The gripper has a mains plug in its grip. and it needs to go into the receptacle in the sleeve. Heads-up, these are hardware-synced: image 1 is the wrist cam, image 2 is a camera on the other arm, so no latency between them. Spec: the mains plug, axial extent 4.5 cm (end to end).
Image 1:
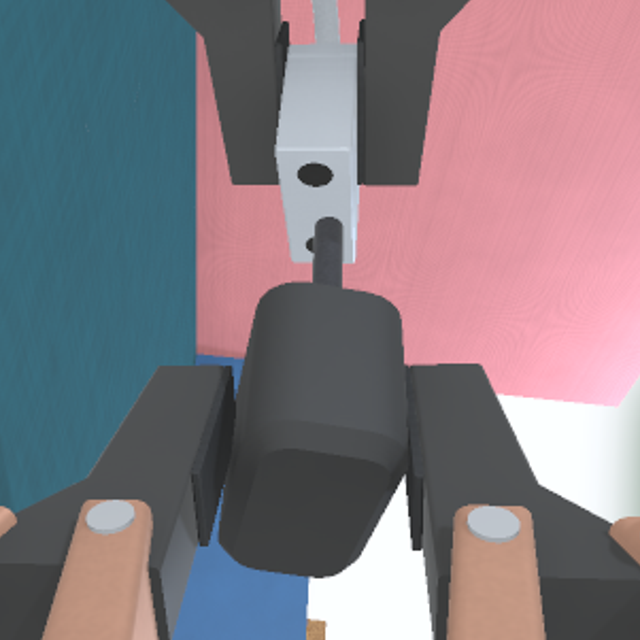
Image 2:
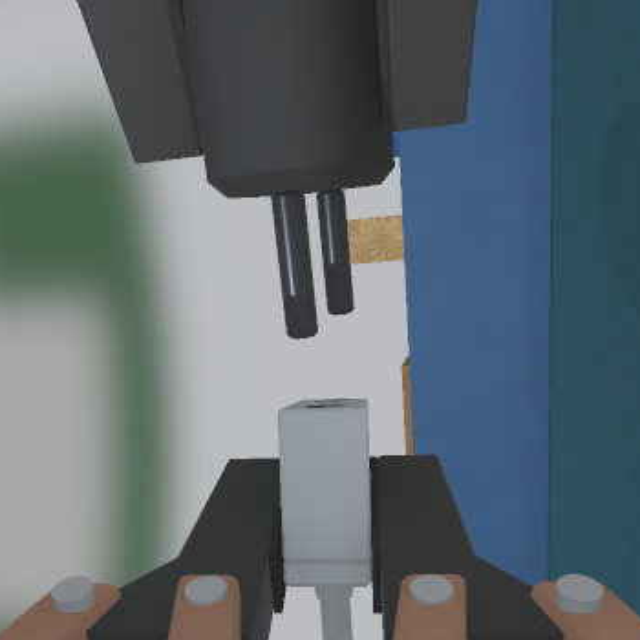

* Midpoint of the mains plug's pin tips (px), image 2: (323, 323)
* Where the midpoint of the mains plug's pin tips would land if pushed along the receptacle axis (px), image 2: (325, 403)
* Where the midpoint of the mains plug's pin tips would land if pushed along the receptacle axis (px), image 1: (320, 211)
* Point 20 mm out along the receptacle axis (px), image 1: (309, 314)
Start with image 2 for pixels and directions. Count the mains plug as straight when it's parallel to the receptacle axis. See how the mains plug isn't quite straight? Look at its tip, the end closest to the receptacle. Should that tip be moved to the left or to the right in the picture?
Left
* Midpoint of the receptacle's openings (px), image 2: (328, 403)
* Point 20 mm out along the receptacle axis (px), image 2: (324, 268)
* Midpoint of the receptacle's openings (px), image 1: (318, 212)
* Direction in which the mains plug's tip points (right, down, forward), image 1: [0.07, -0.73, 0.68]
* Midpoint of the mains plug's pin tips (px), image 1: (315, 270)
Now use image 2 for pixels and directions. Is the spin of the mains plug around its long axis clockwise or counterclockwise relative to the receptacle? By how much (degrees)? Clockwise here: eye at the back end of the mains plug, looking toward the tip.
15 degrees clockwise
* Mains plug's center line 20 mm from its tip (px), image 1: (311, 364)
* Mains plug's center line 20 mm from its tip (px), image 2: (309, 182)
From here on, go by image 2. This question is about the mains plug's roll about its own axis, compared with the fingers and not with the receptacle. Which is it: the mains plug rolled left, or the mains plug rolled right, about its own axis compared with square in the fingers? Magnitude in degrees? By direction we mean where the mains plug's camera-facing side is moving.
15 degrees left
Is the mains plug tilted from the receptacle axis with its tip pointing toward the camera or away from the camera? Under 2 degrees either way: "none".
Away
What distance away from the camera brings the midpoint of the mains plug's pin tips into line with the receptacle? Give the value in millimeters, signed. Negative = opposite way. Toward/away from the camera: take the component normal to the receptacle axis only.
+0.2
